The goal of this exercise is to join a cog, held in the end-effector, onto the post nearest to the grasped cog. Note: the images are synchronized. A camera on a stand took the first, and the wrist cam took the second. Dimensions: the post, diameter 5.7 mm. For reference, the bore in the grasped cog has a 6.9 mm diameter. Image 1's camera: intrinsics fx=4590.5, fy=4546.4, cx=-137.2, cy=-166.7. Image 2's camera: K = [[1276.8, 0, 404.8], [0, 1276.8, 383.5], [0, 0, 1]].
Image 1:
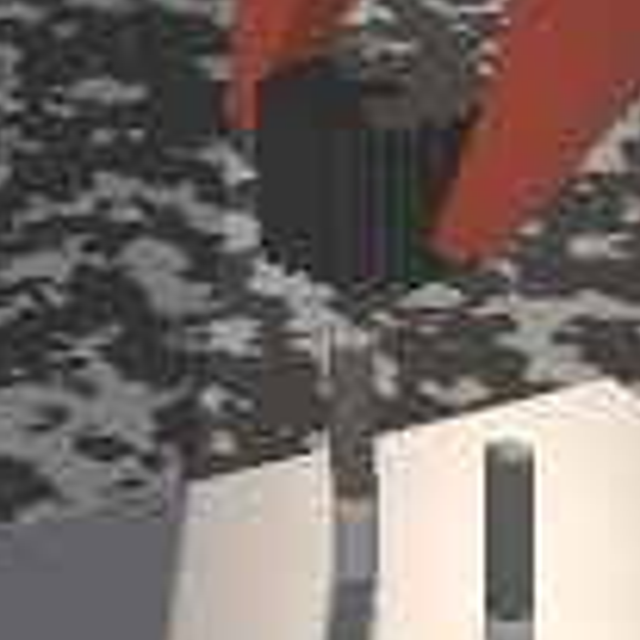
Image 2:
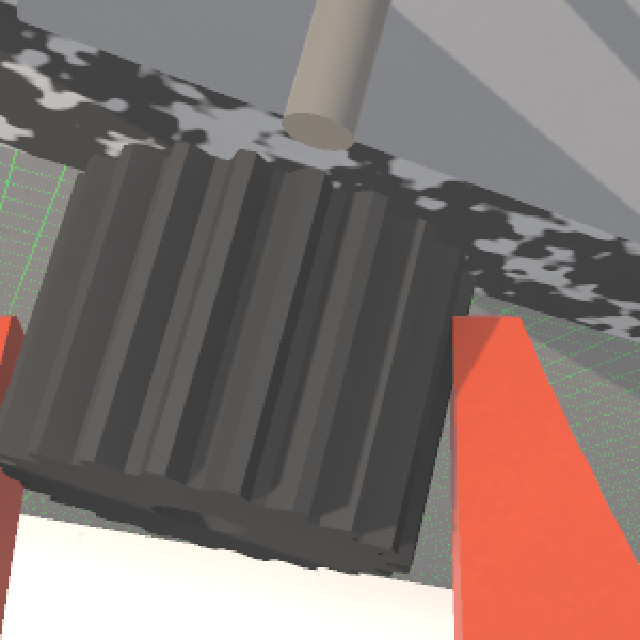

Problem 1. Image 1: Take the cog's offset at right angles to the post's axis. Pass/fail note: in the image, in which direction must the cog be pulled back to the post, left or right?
Left

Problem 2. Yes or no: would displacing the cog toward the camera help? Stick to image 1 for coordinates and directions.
Yes

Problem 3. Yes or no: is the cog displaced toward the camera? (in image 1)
No
